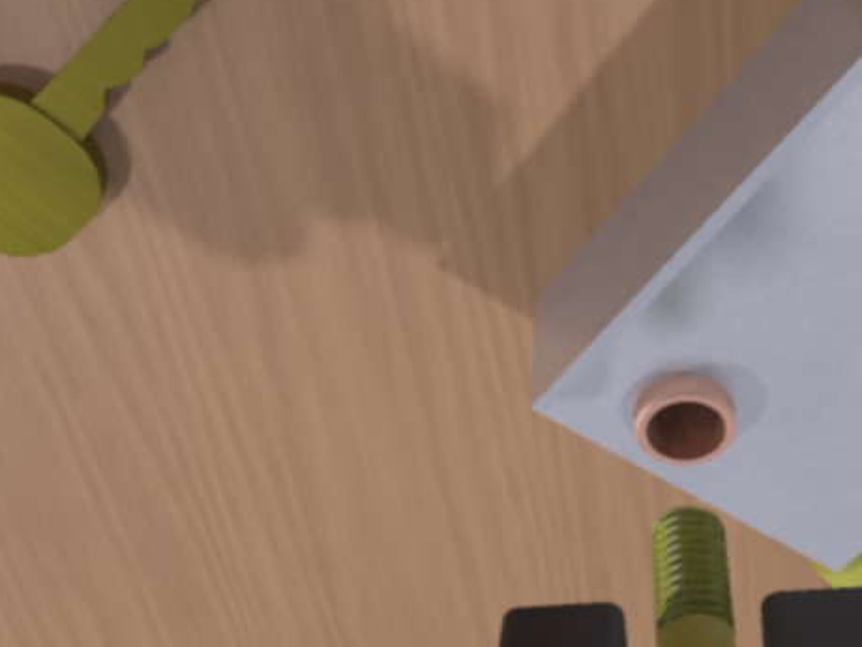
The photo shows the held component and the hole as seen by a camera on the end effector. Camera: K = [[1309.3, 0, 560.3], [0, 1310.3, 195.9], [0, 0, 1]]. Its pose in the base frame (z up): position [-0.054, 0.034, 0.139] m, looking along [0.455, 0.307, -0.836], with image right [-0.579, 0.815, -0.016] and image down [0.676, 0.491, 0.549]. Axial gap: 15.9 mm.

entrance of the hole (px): [686, 431]
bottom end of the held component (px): [687, 529]
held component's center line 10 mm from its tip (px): [693, 605]
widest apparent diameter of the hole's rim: 81 px
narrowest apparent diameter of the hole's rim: 59 px
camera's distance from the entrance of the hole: 15.6 cm
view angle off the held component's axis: 48 degrees
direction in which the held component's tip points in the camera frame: [0.03, -0.55, 0.84]
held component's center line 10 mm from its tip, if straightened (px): [694, 605]
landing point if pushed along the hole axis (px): [679, 425]
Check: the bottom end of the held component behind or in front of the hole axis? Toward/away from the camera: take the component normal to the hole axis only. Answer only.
in front
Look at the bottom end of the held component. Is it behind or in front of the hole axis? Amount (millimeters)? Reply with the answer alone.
1.0 mm in front
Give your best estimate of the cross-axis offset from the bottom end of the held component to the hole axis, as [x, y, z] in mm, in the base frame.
[0.2, 1.2, 0.0]
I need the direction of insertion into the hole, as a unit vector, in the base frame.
[0.00, 0.00, -1.00]
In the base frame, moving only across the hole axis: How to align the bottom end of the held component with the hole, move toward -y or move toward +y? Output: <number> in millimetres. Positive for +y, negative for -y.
+1.2
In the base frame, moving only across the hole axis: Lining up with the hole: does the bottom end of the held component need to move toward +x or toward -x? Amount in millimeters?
0.2 mm +x
